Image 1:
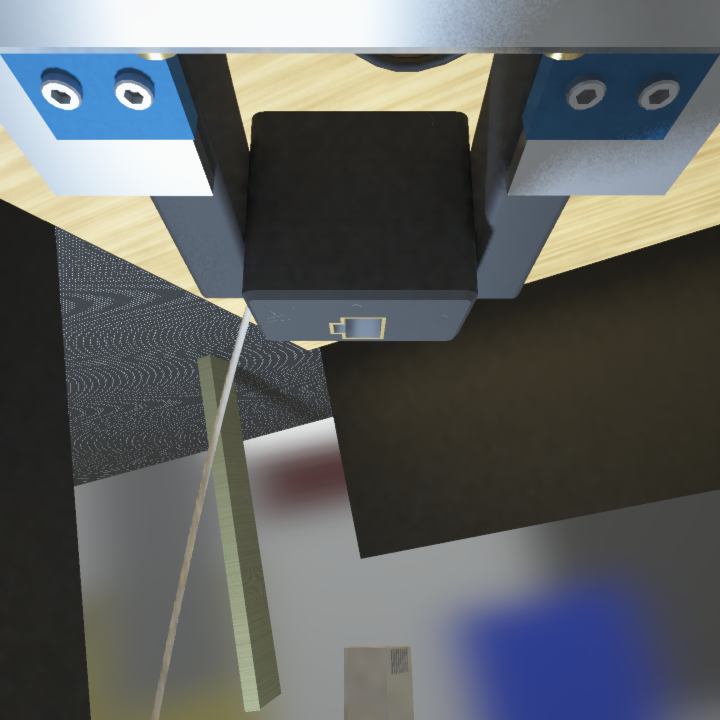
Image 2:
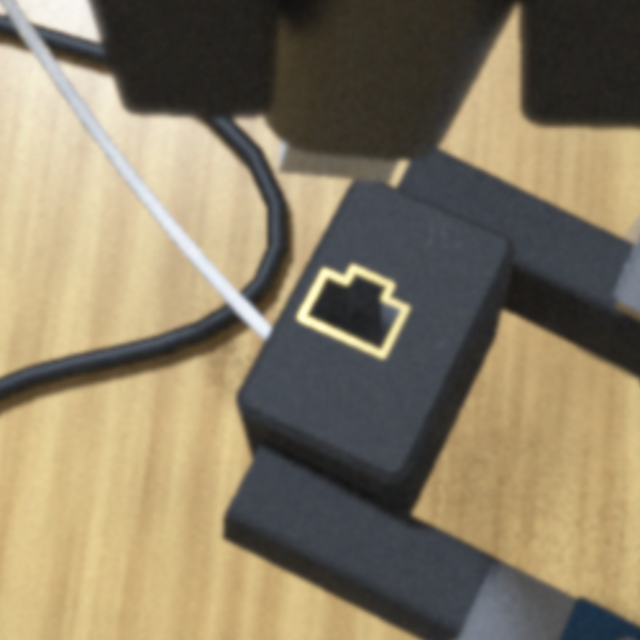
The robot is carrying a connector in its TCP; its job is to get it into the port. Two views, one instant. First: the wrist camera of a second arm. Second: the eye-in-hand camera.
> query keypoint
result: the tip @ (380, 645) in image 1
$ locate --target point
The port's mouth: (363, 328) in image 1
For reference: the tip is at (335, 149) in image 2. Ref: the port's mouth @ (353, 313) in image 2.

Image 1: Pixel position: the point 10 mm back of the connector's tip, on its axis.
(382, 715)

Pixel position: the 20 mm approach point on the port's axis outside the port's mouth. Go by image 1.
(363, 433)

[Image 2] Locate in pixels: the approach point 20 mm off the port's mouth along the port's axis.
(351, 257)

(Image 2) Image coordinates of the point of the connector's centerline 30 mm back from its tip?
(381, 20)

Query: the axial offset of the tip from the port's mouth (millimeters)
55.5 mm

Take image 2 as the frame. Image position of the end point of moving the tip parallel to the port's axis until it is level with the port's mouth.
(344, 330)

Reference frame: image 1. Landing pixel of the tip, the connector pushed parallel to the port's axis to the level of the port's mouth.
(377, 328)

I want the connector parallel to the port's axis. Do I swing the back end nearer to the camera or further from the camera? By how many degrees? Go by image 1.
further, 10 deg

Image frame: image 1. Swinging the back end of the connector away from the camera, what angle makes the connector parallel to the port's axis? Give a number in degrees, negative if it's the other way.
10

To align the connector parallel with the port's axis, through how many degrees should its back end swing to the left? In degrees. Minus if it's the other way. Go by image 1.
1

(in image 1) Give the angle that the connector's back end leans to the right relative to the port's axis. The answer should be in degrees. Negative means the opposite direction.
1

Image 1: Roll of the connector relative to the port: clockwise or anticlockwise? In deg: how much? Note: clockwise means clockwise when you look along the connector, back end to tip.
anticlockwise, 24 deg

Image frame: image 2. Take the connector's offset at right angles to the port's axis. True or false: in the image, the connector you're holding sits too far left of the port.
True

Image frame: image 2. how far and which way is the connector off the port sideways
1.3 mm left

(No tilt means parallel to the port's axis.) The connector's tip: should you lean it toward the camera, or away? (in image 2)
toward

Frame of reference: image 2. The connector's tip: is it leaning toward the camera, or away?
away

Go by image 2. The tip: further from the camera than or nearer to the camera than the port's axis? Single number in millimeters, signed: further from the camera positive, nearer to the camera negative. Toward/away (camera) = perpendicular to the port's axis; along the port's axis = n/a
-2.5

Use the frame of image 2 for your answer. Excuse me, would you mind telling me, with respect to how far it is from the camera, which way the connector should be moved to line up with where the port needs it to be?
Farther from the camera
